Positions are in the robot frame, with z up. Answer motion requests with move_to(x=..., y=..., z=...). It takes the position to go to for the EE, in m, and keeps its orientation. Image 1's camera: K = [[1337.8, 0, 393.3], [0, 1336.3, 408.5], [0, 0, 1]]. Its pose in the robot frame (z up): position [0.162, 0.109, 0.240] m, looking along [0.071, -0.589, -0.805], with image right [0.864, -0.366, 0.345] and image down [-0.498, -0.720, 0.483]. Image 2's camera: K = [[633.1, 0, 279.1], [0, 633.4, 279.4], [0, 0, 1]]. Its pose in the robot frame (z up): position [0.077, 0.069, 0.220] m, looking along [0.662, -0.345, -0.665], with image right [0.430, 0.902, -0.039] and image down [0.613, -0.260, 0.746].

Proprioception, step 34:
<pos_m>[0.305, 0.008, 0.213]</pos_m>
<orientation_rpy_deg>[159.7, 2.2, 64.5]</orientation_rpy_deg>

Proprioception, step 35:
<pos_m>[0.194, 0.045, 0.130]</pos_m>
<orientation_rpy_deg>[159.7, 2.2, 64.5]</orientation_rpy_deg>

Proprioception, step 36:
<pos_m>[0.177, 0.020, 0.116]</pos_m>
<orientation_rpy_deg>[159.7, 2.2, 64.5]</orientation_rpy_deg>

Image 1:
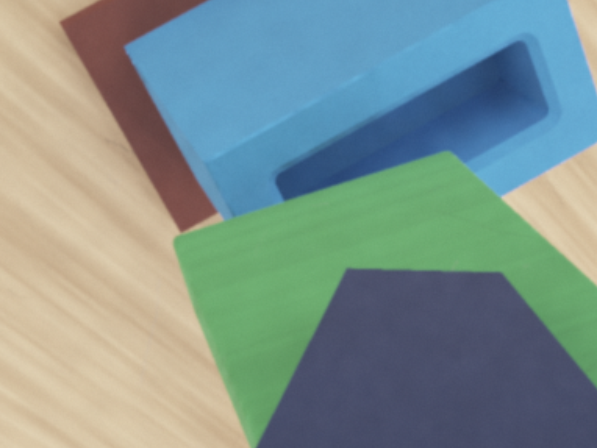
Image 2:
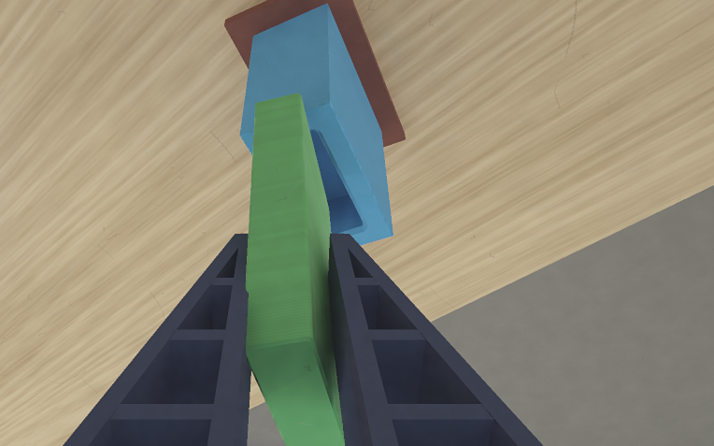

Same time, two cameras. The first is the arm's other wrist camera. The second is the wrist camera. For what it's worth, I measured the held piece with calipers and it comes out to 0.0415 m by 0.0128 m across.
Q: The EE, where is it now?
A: [0.177, 0.020, 0.116]
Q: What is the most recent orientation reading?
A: [159.7, 2.2, 64.5]
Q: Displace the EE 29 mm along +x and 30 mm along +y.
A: move_to(x=0.206, y=0.050, z=0.116)
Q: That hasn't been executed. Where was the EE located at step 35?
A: [0.194, 0.045, 0.130]
